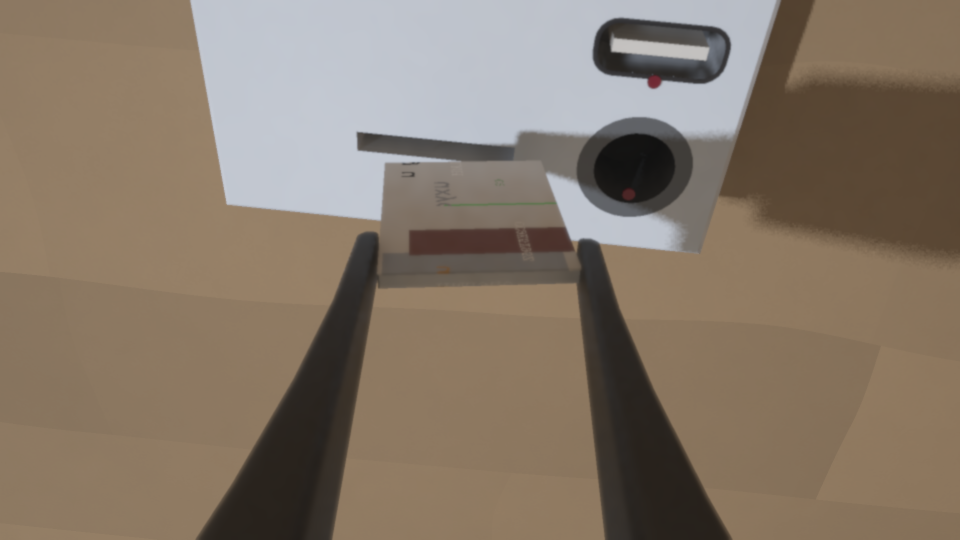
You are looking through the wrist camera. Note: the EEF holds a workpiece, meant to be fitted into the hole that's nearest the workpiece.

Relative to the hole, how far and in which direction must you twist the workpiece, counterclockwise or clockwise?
Twist it 3° clockwise.
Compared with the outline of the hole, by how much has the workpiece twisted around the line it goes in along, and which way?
Anticlockwise, 3°.
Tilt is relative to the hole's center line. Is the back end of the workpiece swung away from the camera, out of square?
No
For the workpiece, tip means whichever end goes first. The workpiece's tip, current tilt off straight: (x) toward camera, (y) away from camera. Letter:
y
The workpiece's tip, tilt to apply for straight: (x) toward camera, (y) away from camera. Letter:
x
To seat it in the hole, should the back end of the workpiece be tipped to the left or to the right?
left
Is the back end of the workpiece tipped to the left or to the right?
right
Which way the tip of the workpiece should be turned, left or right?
It should be turned to the right.
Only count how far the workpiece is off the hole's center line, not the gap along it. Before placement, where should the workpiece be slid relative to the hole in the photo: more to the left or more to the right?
It should be slid more to the left.
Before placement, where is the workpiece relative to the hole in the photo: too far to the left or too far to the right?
It's too far to the right.
